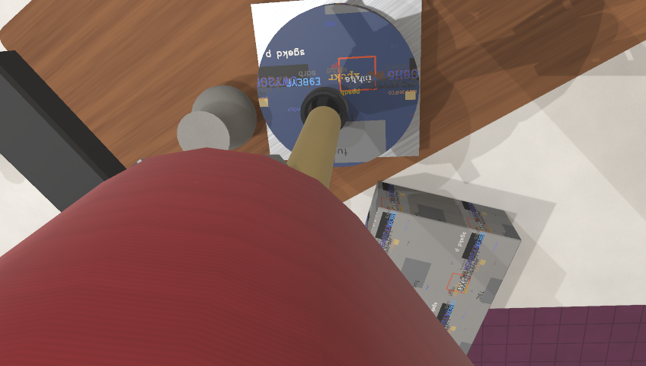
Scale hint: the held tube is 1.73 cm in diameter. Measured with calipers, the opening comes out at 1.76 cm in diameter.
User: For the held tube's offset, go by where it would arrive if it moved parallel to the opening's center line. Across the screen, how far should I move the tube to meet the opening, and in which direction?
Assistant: 1.6 mm to the left
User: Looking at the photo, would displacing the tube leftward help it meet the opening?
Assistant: Yes
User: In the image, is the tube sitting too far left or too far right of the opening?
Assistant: Right
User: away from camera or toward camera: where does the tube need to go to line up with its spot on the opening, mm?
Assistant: away from camera, 1.3 mm
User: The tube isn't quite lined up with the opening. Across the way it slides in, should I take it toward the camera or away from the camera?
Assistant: away
